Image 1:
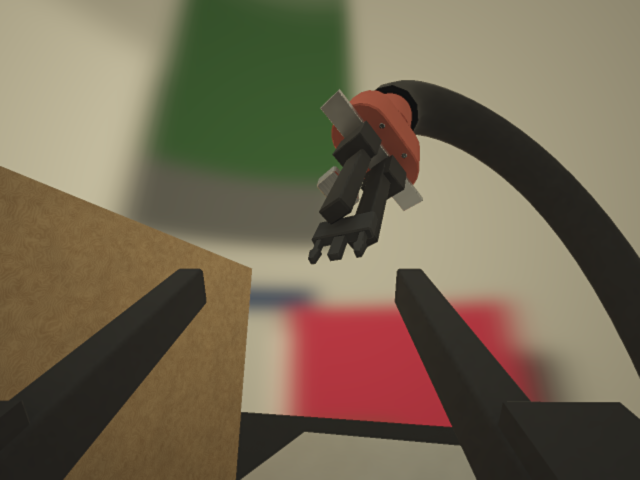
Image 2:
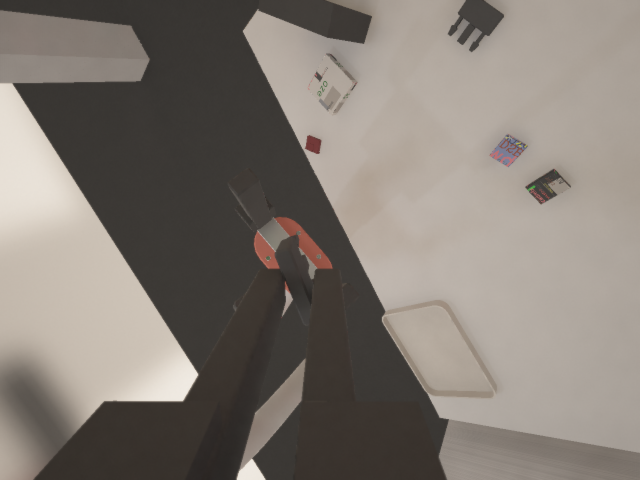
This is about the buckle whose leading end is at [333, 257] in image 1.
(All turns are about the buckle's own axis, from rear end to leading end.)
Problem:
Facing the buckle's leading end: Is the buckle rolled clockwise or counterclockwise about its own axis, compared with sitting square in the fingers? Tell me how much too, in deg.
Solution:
clockwise, 19.3°

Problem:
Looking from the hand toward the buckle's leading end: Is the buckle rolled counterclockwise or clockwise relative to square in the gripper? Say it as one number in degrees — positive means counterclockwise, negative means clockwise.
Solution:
+19.3

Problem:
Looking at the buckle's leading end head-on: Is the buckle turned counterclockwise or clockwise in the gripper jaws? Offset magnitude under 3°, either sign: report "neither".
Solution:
clockwise

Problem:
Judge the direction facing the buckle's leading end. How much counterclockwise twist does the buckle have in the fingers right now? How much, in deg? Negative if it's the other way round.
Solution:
-19.3
